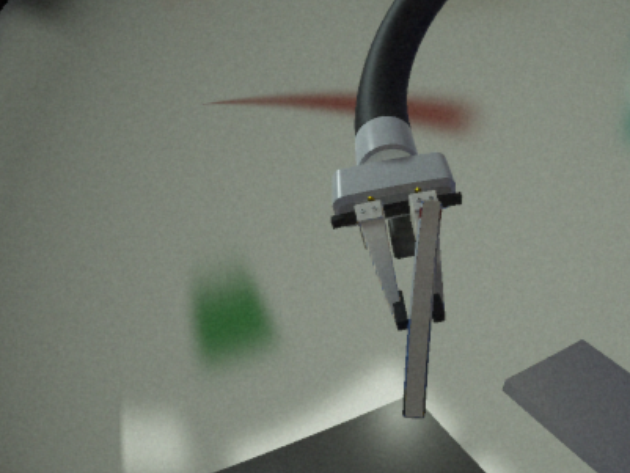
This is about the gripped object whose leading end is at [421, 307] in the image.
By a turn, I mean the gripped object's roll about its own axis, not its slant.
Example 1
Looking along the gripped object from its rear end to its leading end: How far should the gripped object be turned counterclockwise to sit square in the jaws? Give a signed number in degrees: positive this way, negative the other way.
-17
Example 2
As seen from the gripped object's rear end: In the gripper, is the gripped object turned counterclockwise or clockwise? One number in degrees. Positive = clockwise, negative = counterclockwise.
-17
